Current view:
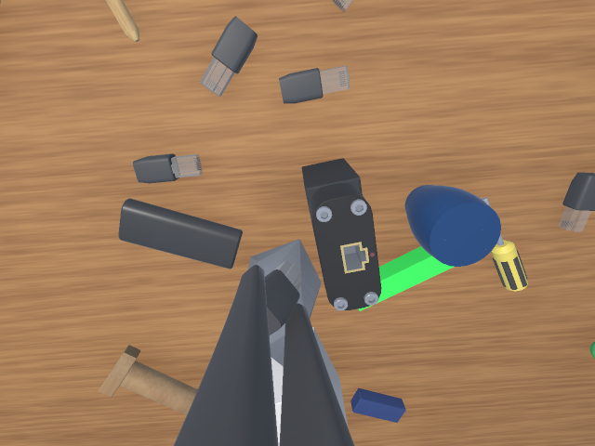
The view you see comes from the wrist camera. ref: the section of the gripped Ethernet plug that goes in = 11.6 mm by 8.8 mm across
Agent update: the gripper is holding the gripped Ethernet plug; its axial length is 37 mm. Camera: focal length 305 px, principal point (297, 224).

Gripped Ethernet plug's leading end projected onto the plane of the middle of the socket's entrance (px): (289, 271)
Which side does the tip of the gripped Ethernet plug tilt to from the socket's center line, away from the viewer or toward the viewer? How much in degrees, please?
10.0° away
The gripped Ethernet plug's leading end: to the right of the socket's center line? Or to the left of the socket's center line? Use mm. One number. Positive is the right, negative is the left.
-28.6
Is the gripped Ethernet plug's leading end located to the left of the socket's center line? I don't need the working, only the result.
Yes
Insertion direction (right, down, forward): [-0.02, -0.38, 0.92]
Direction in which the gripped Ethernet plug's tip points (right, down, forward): [0.24, -0.26, 0.94]
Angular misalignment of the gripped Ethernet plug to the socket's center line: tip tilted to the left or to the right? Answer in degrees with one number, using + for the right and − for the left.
13.5
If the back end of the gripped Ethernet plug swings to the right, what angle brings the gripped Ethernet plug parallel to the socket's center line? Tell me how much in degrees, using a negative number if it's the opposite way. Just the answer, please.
13.5
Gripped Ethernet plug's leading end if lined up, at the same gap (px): (353, 260)
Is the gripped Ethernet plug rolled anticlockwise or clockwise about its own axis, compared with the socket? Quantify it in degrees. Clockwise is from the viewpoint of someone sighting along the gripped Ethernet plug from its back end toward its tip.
29.6° anticlockwise
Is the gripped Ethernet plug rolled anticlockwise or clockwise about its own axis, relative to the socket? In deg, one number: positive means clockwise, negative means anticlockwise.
-29.6
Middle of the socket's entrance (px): (352, 257)
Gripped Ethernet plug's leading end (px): (289, 273)
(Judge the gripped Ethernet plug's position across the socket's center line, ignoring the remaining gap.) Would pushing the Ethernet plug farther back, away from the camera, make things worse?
Yes
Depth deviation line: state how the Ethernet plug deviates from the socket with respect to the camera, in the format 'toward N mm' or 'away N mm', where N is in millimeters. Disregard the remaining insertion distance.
away 1.4 mm
